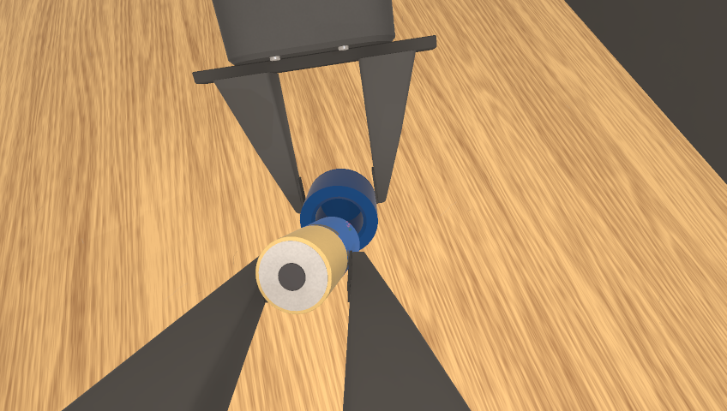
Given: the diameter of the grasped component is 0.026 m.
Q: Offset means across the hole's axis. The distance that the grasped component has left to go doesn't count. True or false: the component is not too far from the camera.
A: True
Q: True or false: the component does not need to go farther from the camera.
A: False
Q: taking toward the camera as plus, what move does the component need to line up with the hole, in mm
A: -5.3 mm
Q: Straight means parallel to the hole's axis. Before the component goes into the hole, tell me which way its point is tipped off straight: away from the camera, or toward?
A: Away
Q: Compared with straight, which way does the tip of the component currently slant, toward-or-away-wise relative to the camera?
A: Away from the camera
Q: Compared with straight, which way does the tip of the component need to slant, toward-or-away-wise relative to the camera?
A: Toward the camera
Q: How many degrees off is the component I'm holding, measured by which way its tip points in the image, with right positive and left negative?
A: 13°
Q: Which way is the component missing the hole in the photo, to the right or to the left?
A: It's missing it to the left.
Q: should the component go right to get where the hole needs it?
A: yes
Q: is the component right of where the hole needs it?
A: no
